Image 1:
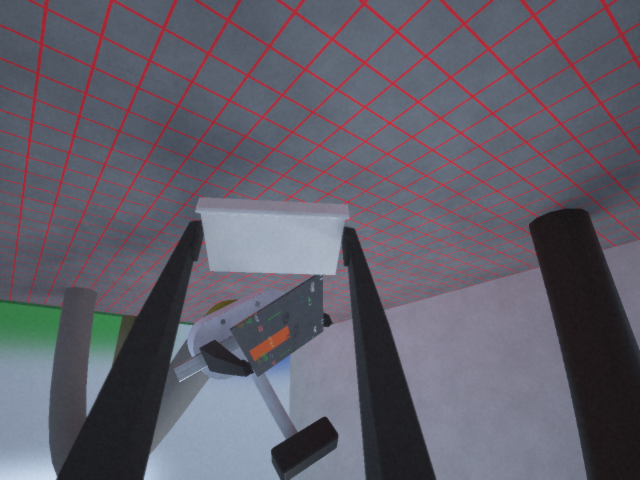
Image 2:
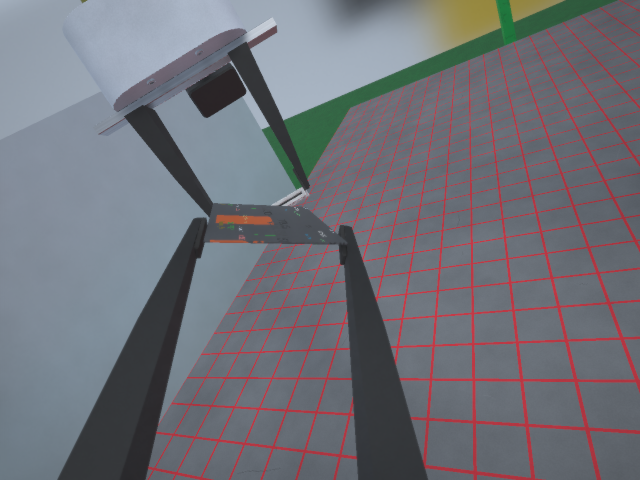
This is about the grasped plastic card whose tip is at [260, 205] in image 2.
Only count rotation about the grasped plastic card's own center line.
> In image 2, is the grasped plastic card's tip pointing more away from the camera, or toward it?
Away
